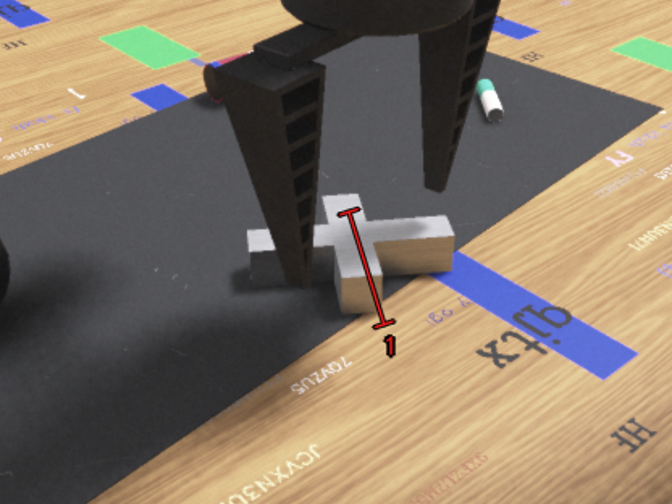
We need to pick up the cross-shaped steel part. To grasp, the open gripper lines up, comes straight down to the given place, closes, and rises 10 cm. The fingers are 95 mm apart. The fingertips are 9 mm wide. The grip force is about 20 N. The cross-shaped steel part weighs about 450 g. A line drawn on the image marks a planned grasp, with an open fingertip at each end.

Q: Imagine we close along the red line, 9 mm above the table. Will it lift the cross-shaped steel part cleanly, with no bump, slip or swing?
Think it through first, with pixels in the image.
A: Open fingertips: (348, 211) and (384, 324)
Way in: clear.
The fingers overlap it by 12 mm from their tips.
Width at the pads: 72 mm
Once gripped, the pads press on it head-on.
Weight: about 450 g
Center of mass: (350, 250), 7 mm horizontally from the middle of where it's gripped
The pads can hold that.
Answer: Yes.
